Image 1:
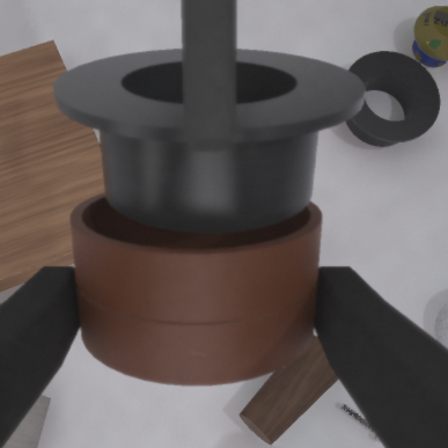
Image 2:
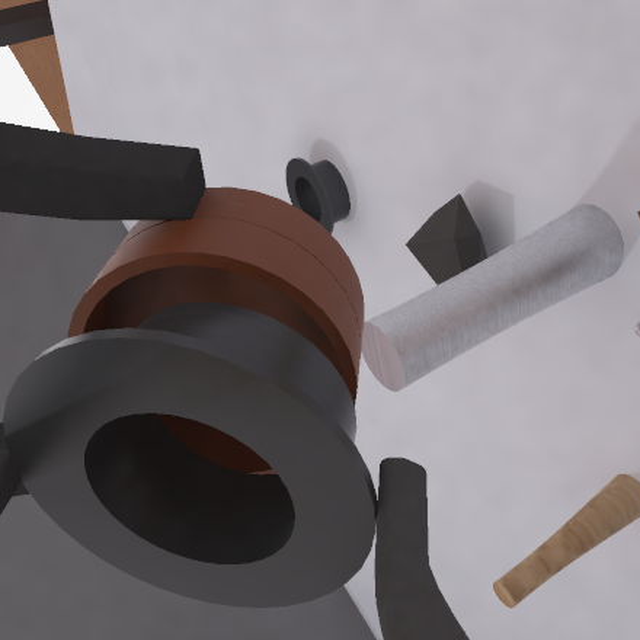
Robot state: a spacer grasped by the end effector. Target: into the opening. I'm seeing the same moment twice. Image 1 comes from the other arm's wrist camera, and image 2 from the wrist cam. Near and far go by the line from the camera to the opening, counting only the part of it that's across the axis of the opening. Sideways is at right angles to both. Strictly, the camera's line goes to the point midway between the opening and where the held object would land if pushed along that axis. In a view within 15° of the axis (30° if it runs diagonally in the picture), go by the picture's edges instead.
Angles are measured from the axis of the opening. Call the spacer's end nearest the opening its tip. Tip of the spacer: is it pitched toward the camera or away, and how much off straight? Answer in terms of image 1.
Away, 9°
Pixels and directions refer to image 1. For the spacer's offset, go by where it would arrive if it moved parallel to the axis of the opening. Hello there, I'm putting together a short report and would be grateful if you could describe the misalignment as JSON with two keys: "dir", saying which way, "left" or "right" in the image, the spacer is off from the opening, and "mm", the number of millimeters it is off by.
{"dir": "right", "mm": 2}
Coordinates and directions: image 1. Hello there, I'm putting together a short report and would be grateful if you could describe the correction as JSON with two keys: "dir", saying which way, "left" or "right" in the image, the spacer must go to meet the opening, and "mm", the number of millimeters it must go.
{"dir": "left", "mm": 2}
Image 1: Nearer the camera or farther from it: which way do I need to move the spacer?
Nearer the camera.
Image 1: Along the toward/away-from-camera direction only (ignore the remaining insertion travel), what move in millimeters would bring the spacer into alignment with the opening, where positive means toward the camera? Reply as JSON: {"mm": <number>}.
{"mm": 4}
